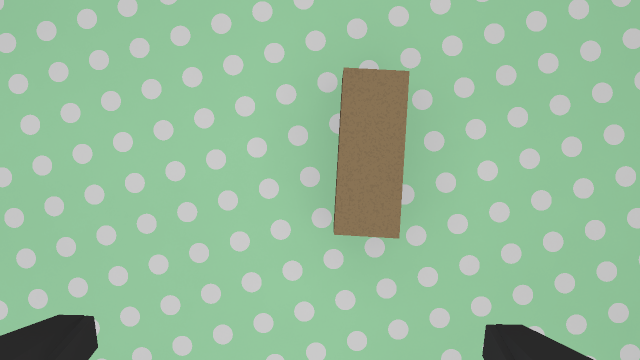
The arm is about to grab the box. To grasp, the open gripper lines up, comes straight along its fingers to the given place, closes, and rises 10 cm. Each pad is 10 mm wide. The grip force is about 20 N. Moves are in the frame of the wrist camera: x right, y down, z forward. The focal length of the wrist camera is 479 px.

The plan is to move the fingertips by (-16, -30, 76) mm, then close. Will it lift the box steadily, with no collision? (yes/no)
no

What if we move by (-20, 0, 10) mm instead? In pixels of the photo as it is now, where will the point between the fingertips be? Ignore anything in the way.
(218, 323)

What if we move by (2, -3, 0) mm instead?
(297, 323)

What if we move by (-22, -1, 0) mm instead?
(204, 330)
